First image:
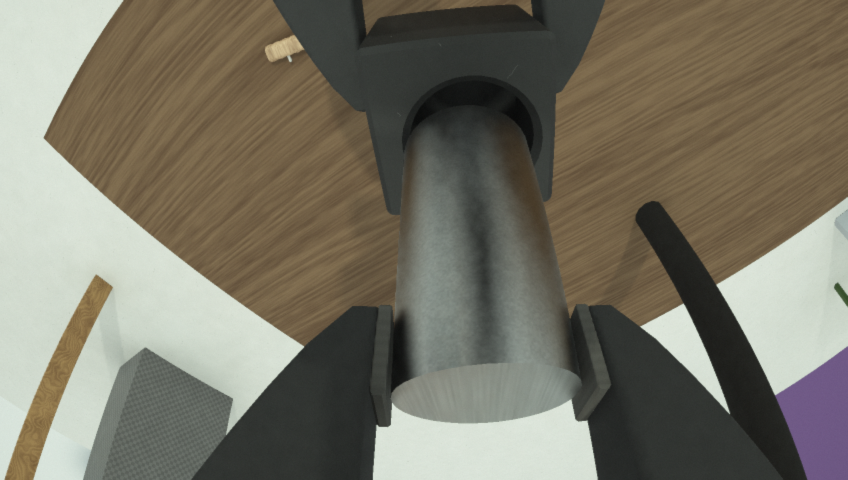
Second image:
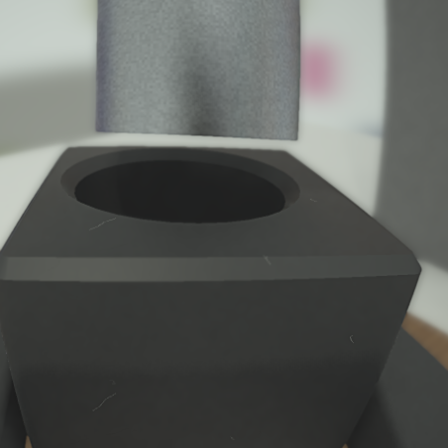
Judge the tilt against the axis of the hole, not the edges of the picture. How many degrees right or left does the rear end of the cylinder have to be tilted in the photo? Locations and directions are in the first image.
2° right.
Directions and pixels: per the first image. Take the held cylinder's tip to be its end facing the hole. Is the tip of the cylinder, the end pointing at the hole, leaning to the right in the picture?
Yes
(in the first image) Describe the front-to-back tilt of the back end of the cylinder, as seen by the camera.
Leaning away from the camera
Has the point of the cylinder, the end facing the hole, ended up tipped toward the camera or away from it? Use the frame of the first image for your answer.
Toward the camera
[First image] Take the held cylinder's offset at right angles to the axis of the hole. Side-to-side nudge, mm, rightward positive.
2 mm
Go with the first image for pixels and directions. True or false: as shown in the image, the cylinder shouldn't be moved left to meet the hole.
True
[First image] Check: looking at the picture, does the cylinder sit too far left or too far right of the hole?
Too far left
